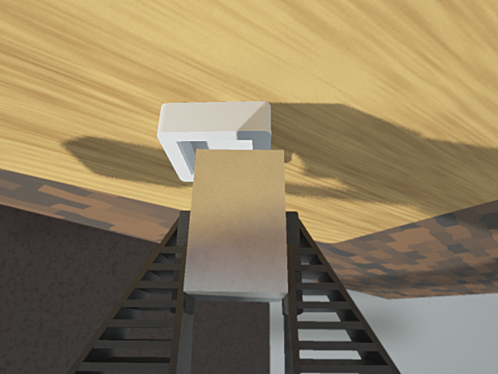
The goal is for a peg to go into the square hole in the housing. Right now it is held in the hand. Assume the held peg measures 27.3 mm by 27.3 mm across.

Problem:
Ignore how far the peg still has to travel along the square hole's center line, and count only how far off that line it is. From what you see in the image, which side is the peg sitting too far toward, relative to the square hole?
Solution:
The right

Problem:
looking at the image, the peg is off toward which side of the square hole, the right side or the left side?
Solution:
the right side

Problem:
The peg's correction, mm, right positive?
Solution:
-8.1 mm

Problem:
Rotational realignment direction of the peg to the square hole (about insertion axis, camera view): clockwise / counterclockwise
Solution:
counterclockwise

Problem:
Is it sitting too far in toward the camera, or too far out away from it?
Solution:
Too far in toward the camera
